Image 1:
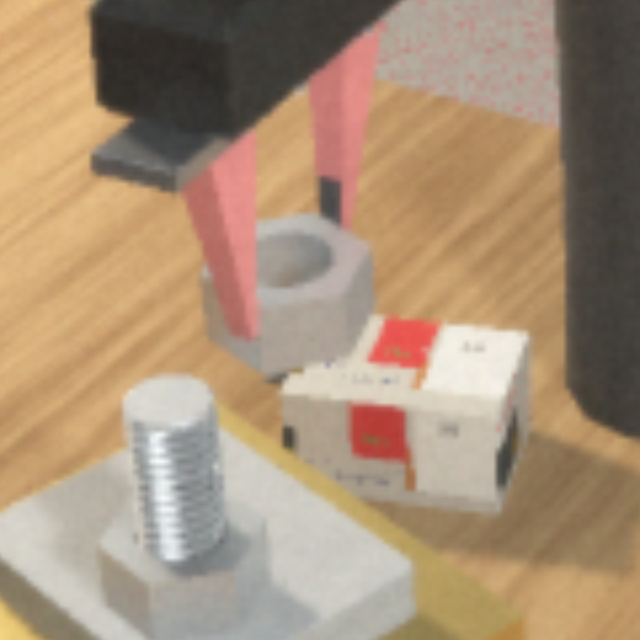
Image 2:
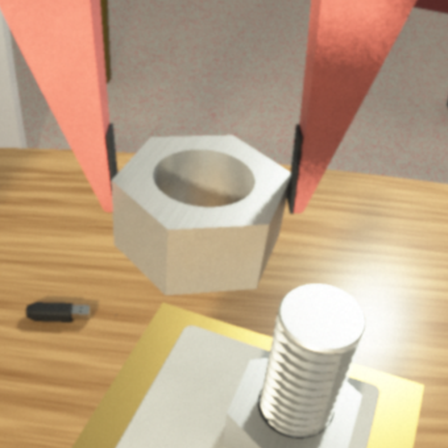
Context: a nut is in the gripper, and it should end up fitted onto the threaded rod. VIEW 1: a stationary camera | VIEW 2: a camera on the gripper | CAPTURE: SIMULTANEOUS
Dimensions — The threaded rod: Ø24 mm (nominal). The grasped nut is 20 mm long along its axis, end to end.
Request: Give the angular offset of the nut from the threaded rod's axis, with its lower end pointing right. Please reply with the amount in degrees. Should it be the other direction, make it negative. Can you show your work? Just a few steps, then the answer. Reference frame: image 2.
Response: Lower end at [198, 240]
20 mm back along its center line: [204, 177]
If it were straight, that would be at [201, 177]
The difference has a component of 3.2 px right
At about 4.13 px/mm, that's 3.2 / 4.13 = 0.8 mm
Its back end leans asin(0.8 / 20) = 2° that way, so its lower end points left
Answer: -2
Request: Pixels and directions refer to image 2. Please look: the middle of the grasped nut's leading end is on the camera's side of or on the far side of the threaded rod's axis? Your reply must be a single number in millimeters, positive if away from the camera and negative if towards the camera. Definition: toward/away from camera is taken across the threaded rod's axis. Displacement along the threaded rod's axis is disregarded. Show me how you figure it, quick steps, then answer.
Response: Image 2: lower end at [198, 240], threaded rod at [323, 314]
Image 1: lower end at [291, 324], threaded rod at [169, 399]
Let g be the gap along the axis, d the offset away from image 2's camera, and s the offset to the right in image 2
s ≈ -34.8 mm
In image 2 it looks 9.9 mm out along the axis: 0.69 g + 0.71 d + 0.13 s = 9.9
In image 1 it looks 15.9 mm out along the axis: 0.82 g - 0.41 d - 0.41 s = 15.9
Solving: g = 8.2 mm, d = 12.4 mm
Answer: 12.4
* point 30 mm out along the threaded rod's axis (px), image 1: [159, 301]
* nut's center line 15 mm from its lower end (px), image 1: [287, 276]
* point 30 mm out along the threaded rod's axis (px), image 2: [347, 223]
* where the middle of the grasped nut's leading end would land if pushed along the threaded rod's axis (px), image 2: [197, 262]
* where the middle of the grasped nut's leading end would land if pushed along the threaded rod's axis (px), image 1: [293, 350]
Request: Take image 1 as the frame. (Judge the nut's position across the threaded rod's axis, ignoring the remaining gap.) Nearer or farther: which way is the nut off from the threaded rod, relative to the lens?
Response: Farther
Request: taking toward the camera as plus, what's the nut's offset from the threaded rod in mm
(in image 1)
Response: -17.1 mm
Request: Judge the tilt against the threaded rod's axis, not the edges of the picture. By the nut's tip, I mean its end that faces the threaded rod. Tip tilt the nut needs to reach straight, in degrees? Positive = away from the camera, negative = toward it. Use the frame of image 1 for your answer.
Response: -2°
